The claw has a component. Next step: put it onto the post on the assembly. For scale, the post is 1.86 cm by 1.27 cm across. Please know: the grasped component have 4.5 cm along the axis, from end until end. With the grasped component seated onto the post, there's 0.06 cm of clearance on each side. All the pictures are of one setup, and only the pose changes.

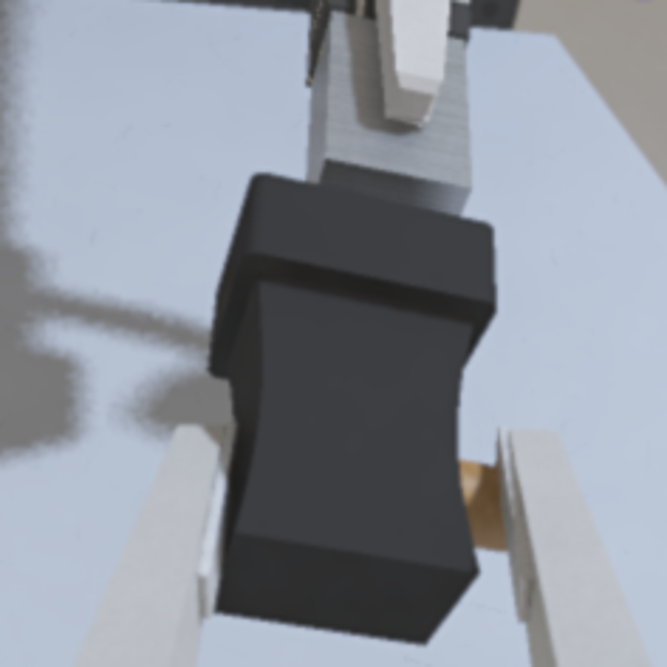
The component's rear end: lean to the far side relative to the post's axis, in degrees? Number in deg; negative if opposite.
2.8
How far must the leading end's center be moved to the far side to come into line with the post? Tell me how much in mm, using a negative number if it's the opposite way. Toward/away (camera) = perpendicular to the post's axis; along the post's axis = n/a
2
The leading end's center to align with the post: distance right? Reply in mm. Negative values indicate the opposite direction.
4
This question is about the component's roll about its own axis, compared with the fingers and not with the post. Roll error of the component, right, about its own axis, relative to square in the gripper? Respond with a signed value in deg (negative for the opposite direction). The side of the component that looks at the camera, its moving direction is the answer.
15.9

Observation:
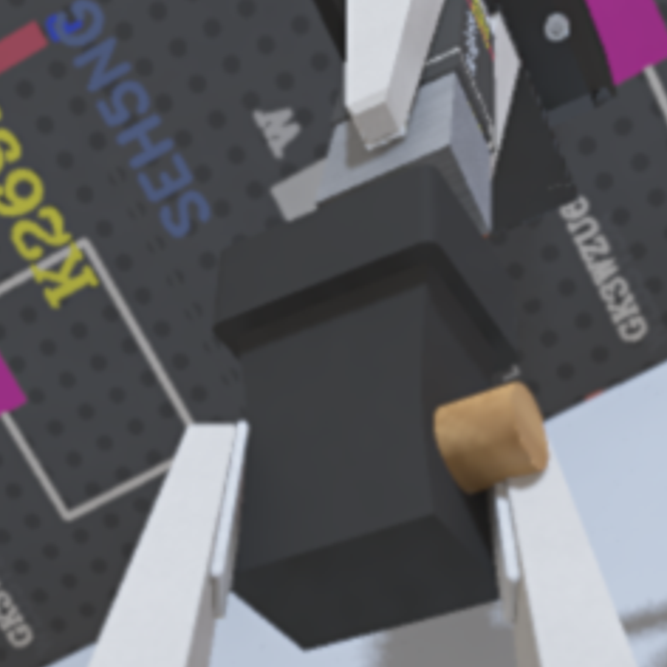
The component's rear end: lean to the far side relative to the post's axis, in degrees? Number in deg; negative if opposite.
20.1
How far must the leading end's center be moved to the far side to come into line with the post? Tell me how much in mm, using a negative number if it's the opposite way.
-2
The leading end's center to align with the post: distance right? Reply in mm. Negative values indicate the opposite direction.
3
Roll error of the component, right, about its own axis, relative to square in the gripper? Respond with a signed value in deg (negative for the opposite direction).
-29.8
